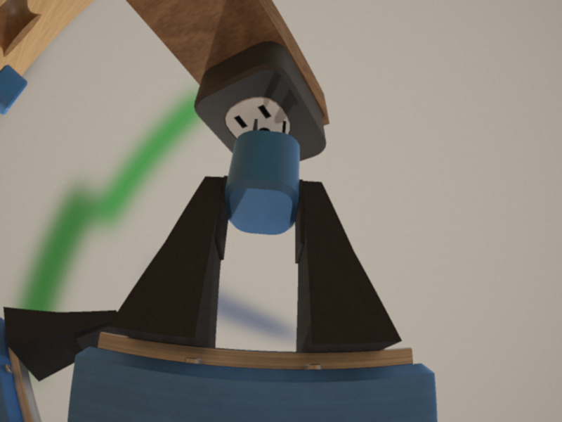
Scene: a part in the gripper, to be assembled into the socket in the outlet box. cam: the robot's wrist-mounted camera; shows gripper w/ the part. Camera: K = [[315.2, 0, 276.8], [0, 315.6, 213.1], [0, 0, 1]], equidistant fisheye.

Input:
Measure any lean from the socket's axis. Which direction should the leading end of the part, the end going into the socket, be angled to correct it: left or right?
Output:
left

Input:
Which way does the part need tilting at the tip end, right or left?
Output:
Left

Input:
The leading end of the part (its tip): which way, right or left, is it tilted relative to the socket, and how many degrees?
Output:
Right, 3.7°

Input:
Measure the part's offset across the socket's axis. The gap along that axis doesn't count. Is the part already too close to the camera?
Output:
No

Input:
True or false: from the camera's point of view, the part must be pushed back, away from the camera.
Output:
False

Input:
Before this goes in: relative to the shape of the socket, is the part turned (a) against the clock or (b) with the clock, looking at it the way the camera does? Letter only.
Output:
b

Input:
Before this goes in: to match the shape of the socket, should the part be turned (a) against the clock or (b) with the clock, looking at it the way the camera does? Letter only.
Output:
a

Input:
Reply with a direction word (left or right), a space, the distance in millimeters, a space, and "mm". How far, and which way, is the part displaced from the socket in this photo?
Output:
right 5.6 mm
